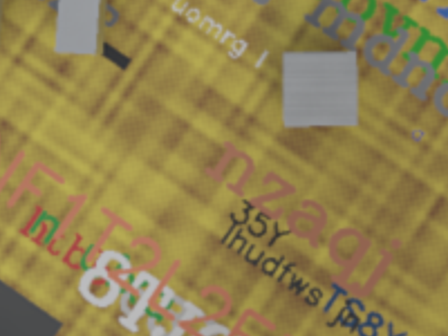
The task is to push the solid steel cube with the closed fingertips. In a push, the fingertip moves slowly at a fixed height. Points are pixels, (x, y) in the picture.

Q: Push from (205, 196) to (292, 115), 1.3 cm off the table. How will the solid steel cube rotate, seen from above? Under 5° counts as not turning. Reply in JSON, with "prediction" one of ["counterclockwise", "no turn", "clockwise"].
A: {"prediction": "no turn"}
